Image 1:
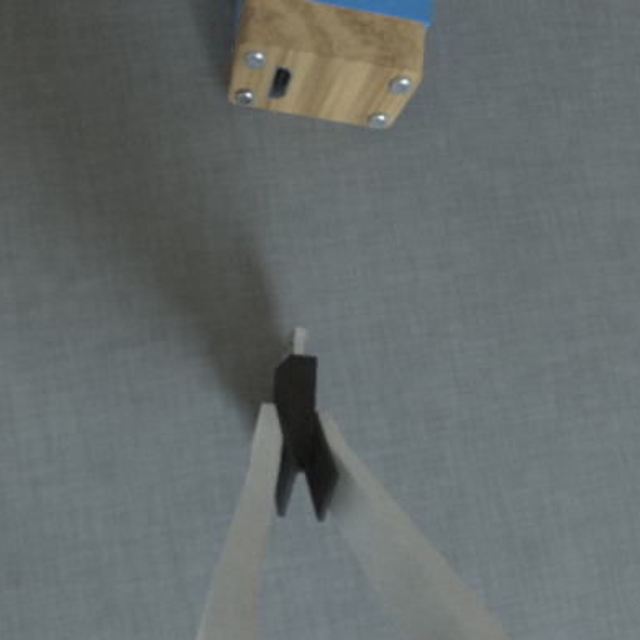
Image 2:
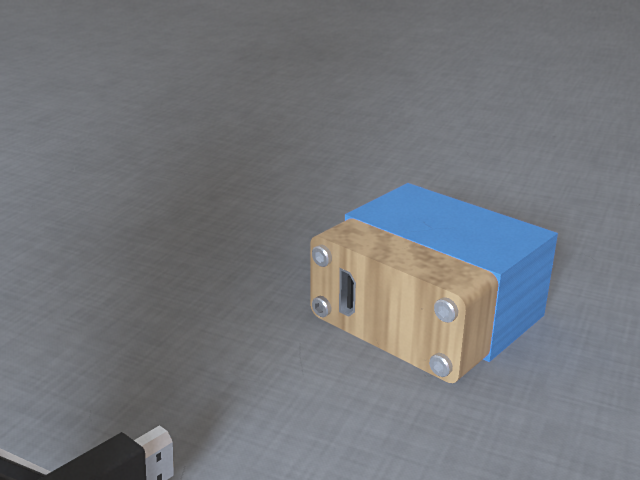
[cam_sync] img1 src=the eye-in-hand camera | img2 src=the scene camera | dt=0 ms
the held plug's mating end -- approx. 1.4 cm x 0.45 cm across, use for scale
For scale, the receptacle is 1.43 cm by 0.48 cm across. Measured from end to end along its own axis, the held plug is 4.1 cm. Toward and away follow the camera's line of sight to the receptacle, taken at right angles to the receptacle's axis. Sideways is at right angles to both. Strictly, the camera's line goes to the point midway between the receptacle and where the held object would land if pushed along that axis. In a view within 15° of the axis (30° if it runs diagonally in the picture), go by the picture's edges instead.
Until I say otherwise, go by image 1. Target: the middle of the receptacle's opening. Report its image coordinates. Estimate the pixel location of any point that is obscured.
[280, 83]
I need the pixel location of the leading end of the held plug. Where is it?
[296, 334]
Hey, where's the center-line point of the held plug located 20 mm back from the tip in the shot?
[293, 399]
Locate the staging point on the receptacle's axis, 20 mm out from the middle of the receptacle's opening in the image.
[274, 142]
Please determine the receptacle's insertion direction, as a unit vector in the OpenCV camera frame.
[0.11, -0.98, 0.15]
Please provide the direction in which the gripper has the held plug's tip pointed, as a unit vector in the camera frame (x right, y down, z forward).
[0.08, -0.97, 0.21]
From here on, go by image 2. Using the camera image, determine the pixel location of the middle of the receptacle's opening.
[347, 293]
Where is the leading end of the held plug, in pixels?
[167, 453]
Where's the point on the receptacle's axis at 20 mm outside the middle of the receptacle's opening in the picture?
[302, 321]
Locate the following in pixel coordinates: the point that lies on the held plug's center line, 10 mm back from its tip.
[132, 475]
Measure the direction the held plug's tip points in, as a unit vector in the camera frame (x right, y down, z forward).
[0.65, -0.29, 0.70]
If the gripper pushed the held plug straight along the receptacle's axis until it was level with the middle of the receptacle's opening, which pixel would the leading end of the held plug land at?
[380, 313]
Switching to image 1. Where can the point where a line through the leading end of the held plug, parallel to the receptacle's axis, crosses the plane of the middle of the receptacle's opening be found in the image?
[318, 93]
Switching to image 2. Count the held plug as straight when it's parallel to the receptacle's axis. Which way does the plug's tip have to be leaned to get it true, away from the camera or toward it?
Toward
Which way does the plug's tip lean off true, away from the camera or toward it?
Away
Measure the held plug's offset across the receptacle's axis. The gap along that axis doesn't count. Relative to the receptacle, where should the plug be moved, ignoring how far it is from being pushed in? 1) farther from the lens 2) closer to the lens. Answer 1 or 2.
1
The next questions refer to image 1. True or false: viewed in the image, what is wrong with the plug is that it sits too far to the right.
True
